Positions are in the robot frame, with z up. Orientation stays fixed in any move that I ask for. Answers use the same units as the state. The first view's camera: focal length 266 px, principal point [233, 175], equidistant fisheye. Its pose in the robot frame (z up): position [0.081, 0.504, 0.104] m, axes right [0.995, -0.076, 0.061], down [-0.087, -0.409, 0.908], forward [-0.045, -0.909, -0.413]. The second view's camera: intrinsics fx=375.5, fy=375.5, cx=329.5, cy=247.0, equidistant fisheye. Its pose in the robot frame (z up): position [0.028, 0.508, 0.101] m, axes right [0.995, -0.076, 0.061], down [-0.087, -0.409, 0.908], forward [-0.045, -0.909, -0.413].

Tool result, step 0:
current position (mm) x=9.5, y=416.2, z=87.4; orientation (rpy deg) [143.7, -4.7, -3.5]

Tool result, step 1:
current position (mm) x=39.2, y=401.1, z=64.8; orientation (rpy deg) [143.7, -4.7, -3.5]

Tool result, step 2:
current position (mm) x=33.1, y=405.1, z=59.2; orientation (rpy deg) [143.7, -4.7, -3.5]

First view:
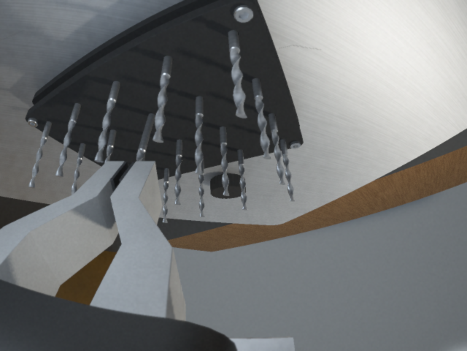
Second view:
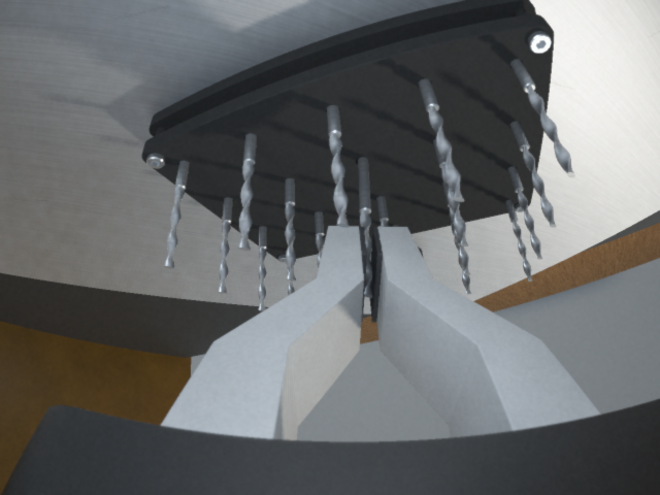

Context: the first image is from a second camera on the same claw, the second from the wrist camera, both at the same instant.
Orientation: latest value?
[143.7, -4.7, -3.5]
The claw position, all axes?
x=33.1, y=405.1, z=59.2
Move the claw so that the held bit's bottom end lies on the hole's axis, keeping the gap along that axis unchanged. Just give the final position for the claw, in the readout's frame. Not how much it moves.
x=32.4, y=403.9, z=59.2
